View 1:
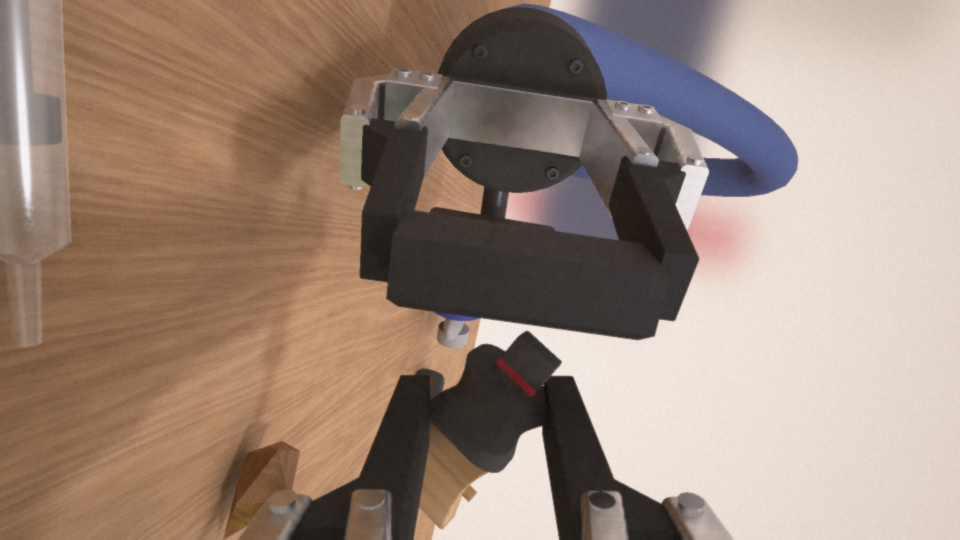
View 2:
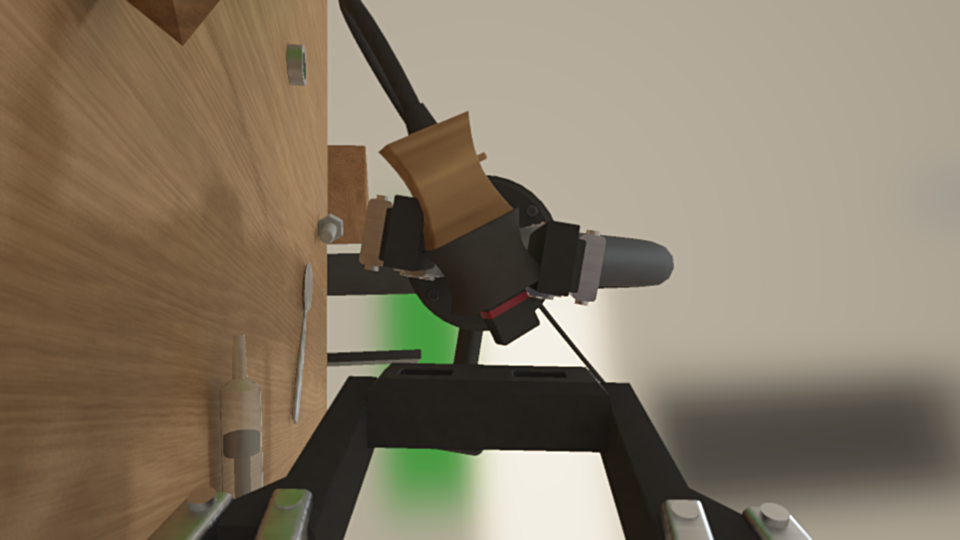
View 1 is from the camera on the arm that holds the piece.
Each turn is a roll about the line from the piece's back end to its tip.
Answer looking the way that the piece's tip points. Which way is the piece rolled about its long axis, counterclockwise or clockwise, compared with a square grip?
counterclockwise
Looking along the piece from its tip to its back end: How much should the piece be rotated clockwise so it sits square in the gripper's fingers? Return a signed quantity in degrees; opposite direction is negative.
-29
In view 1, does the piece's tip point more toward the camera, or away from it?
toward
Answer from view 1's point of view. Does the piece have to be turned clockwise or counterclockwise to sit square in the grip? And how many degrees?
29° counterclockwise
